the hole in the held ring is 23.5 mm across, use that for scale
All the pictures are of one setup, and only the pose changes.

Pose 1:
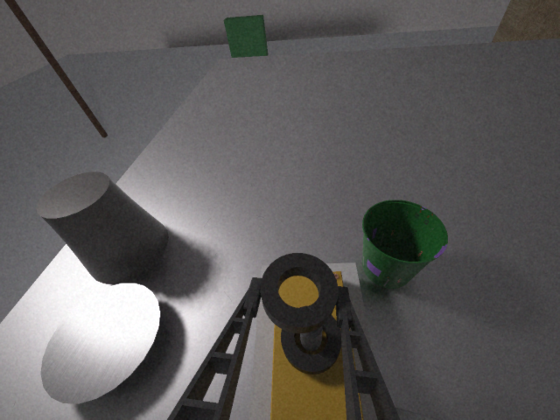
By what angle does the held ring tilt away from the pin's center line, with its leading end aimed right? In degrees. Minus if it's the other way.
-4
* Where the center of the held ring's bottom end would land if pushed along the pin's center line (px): [299, 309]

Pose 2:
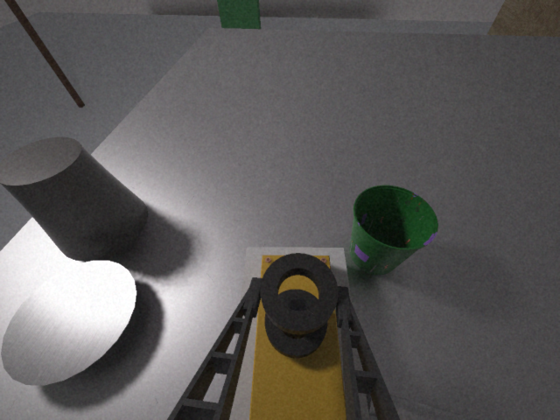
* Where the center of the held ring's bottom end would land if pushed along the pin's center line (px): [297, 299]

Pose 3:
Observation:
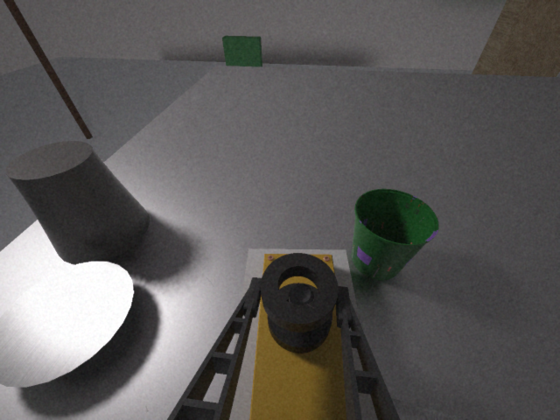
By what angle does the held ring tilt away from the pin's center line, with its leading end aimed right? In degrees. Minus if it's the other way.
0
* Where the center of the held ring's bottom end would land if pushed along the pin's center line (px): [298, 294]
